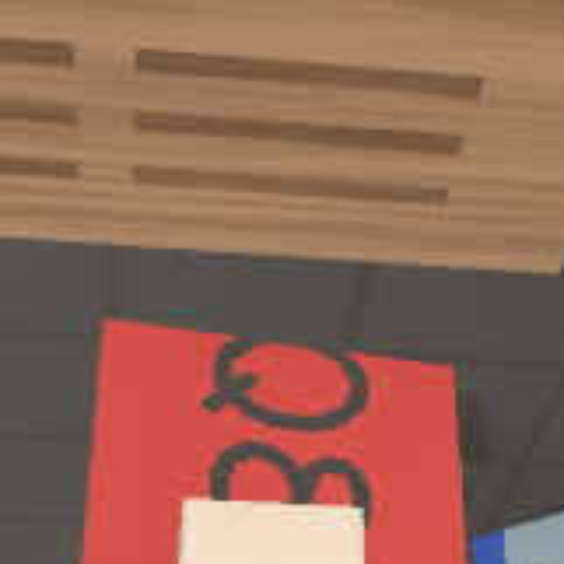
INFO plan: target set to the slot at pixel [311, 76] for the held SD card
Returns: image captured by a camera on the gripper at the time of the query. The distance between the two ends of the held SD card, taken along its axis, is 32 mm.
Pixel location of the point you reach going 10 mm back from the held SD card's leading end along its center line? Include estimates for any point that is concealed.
[278, 473]
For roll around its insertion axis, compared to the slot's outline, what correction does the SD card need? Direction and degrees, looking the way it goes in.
Counterclockwise 7°
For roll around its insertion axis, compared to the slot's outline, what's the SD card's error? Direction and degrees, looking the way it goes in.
Clockwise 7°
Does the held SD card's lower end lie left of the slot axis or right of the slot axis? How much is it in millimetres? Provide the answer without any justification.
left, 1.9 mm
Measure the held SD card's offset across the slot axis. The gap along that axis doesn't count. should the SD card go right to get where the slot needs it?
yes
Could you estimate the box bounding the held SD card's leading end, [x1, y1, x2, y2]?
[101, 316, 452, 382]
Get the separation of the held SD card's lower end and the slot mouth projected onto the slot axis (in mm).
19.1 mm
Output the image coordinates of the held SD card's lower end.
[279, 350]
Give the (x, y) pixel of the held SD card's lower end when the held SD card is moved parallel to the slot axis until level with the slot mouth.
[283, 122]
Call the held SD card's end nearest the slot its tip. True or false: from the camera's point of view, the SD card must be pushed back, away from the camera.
False
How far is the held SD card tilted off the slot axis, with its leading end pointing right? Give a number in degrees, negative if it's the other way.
-1
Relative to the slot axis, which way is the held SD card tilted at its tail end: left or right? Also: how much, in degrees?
right, 1 degree
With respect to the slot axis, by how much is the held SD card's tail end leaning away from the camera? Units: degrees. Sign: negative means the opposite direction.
-9
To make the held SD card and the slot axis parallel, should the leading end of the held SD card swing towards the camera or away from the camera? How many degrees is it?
towards, 9 degrees
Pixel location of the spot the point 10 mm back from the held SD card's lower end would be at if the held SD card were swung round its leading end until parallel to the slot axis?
[277, 484]
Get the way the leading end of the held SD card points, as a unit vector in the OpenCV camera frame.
[-0.01, -0.82, 0.57]
